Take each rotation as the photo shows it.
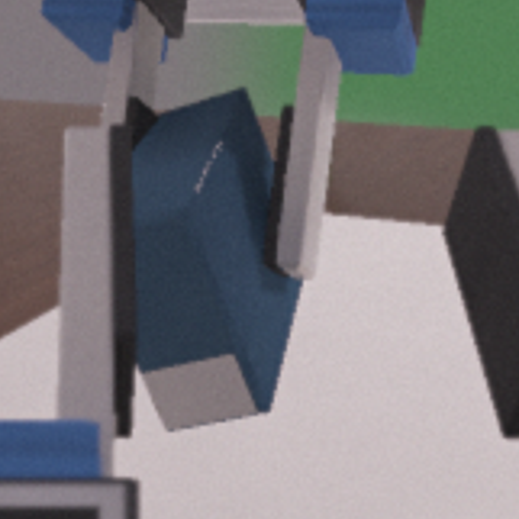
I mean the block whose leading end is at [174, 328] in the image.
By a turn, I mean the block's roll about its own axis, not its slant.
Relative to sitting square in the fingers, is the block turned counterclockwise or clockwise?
Counterclockwise

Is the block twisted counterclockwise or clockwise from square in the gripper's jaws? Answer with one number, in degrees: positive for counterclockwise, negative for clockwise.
19

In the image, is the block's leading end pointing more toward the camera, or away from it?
Toward
